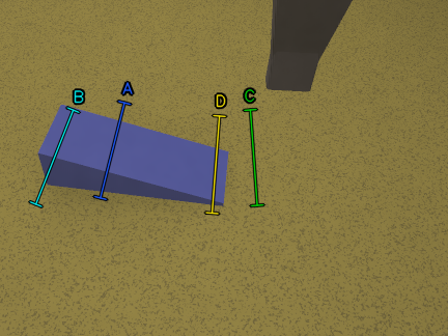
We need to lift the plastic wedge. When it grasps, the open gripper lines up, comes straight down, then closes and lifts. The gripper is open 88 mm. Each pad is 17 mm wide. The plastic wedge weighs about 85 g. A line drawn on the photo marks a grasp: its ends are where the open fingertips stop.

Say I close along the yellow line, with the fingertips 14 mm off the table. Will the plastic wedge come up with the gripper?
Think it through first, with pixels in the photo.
Open fingertips: (212, 213) and (219, 116)
Way in: clear.
Between the pads: nothing. They close 7 mm short of it.
Answer: No.
